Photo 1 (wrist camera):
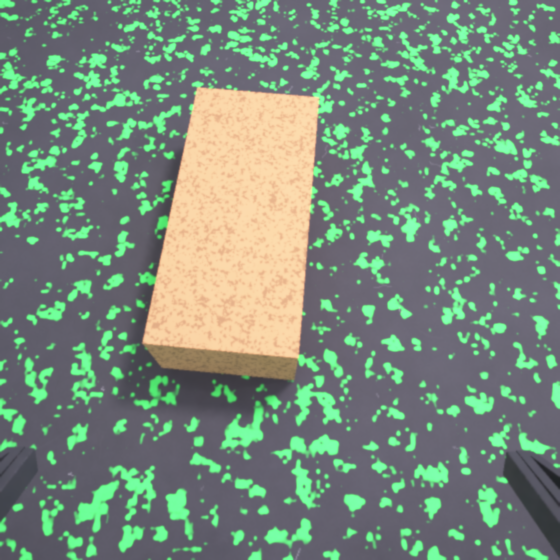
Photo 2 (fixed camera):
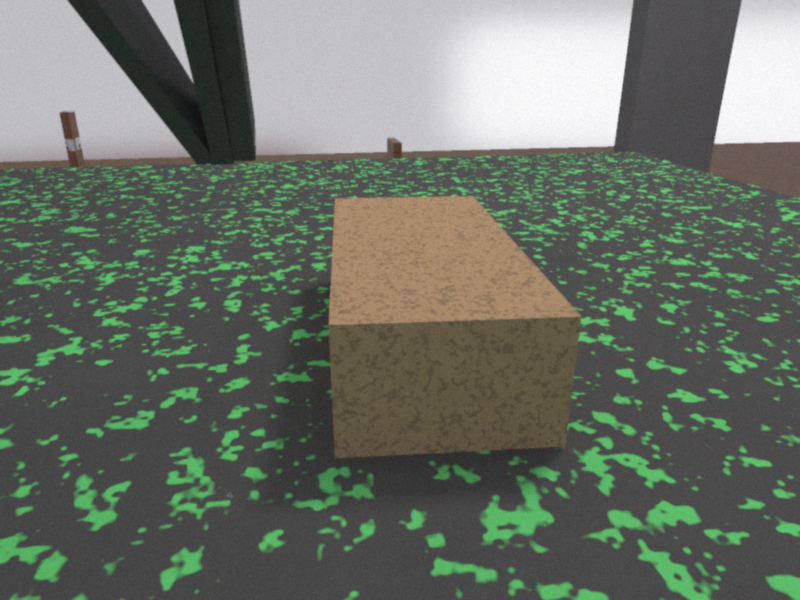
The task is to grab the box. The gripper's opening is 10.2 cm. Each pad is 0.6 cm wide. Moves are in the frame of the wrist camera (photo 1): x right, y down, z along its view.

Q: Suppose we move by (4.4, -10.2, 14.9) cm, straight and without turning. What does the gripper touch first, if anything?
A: The box
